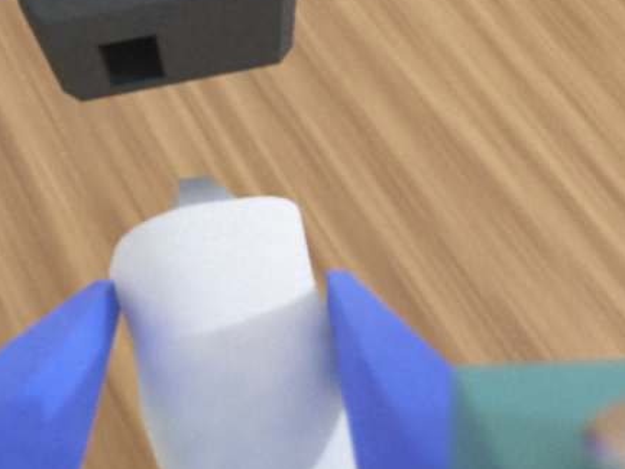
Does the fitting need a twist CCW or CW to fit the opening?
It needs an 18° twist CCW.
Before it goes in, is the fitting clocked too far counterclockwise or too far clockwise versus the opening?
clockwise
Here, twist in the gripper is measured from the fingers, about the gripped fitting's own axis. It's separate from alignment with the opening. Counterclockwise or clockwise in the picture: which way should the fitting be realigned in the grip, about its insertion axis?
counterclockwise
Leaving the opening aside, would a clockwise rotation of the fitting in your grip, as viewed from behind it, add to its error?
Yes
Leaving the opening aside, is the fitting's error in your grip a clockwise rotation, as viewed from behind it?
Yes
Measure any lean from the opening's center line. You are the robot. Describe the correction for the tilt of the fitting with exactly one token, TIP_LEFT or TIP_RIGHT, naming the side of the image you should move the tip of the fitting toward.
TIP_RIGHT
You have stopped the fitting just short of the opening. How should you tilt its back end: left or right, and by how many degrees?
Left, 3°
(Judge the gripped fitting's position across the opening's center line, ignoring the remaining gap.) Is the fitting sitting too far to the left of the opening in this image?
No
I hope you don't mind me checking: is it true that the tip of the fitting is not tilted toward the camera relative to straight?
Yes
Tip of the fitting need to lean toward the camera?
Yes
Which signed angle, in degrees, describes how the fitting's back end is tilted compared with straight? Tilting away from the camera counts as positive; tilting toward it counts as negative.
-7°
